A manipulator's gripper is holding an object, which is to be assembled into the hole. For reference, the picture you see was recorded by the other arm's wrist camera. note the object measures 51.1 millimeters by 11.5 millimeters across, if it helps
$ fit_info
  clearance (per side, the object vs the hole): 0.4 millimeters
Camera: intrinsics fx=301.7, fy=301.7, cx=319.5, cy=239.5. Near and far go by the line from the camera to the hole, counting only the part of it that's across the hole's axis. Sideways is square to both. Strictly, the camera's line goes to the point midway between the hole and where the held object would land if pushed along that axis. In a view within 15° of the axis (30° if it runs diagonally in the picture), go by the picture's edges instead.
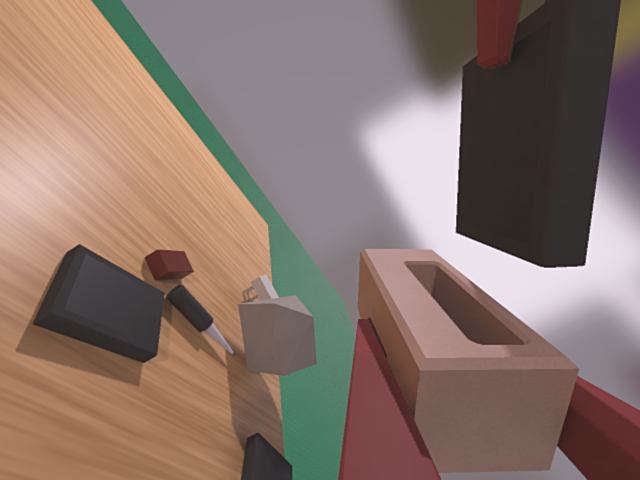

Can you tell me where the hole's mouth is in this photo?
[450, 291]
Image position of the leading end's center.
[504, 245]
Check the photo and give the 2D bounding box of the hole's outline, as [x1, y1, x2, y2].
[404, 261, 529, 342]
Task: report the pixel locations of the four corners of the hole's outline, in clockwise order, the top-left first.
[404, 261], [436, 261], [529, 341], [474, 342]
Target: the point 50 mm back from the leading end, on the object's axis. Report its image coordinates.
[517, 83]
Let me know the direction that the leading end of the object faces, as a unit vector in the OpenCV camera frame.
[0.05, 0.98, 0.20]
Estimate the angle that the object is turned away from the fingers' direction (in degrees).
7.8 degrees
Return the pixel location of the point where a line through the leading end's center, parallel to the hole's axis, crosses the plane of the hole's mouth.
[499, 276]
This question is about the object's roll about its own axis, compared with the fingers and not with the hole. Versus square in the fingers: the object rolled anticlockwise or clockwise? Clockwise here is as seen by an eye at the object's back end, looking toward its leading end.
clockwise
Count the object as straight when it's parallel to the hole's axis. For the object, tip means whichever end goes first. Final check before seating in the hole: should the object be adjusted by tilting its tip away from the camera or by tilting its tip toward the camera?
It should be adjusted by tilting its tip 2.2° away from the camera.
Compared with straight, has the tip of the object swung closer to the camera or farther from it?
closer
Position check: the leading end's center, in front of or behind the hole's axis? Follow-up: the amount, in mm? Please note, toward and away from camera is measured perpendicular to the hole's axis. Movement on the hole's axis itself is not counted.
behind, 21.4 mm
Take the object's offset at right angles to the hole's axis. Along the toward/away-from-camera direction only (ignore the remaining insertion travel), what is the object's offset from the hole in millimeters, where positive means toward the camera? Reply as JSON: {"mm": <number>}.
{"mm": -21.4}
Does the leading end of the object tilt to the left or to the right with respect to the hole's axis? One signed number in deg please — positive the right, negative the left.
5.0
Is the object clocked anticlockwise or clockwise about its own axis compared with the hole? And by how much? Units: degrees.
clockwise, 1.2 degrees
